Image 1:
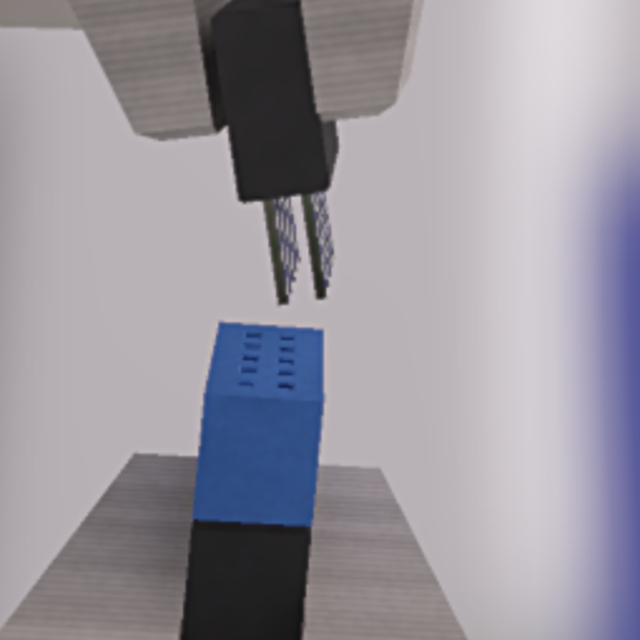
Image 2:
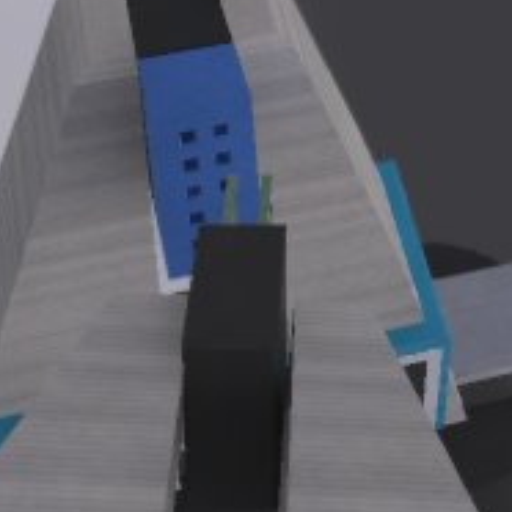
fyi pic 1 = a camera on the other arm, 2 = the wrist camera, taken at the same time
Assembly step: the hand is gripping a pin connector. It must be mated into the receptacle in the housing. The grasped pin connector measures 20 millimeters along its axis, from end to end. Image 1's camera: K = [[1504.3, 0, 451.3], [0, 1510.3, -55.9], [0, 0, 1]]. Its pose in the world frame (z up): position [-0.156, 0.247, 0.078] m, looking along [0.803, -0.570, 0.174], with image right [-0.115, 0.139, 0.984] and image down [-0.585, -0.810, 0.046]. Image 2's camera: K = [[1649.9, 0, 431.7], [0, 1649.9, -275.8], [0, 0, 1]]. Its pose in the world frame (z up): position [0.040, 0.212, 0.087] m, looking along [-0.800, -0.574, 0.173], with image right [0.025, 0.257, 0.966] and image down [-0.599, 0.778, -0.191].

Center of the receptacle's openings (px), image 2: (209, 189)
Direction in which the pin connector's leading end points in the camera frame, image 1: [0.14, 0.99, 0.06]
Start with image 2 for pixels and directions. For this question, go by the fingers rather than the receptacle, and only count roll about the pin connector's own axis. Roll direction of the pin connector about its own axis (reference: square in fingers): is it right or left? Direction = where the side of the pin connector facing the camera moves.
Left
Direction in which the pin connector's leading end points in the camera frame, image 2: [-0.04, -0.35, 0.94]
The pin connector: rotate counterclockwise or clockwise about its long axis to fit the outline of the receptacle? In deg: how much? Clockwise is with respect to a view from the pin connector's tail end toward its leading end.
3 degrees counterclockwise
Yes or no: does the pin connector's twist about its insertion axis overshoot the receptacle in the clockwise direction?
Yes
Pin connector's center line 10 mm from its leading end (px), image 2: (241, 326)
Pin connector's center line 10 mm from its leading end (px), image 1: (287, 138)
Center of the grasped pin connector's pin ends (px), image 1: (308, 279)
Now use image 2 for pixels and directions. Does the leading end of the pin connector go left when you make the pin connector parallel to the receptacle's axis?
Yes
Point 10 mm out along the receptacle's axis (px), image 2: (230, 269)
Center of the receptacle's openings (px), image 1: (268, 358)
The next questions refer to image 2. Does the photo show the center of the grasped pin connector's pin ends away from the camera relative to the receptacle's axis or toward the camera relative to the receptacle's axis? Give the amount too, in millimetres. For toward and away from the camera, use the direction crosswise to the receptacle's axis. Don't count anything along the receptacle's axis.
1 mm away
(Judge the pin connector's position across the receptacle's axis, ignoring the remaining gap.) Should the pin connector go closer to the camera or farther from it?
Closer
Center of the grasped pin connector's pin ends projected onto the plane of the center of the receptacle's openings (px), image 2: (238, 189)
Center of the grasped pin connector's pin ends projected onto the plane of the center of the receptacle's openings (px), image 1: (299, 363)
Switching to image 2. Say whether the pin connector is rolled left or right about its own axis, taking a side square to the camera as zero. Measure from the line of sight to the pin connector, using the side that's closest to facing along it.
Left
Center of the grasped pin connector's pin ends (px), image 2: (251, 235)
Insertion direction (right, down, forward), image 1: [-0.10, 0.99, 0.05]
